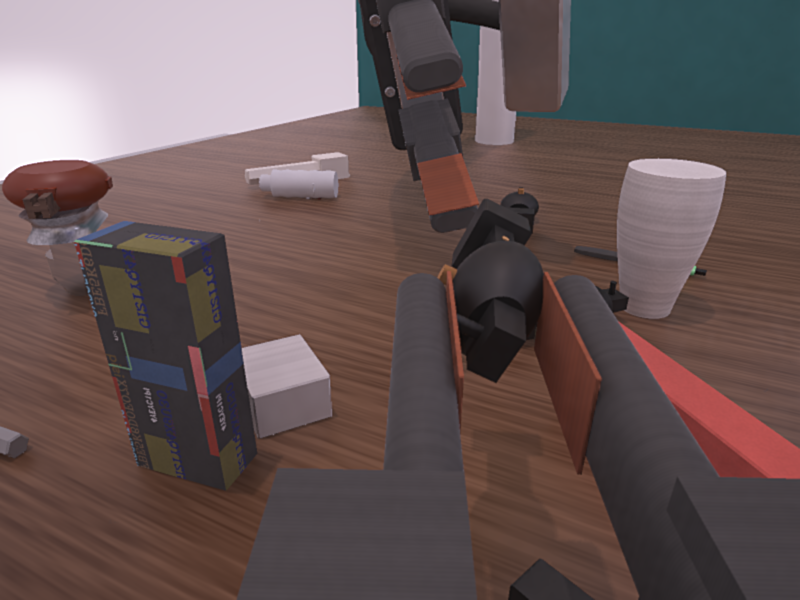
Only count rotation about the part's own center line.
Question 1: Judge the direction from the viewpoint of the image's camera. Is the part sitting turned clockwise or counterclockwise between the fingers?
Clockwise
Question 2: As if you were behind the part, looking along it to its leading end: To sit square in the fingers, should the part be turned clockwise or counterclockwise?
Counterclockwise
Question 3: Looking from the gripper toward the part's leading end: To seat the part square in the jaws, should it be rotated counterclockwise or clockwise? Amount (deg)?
Counterclockwise, 25°
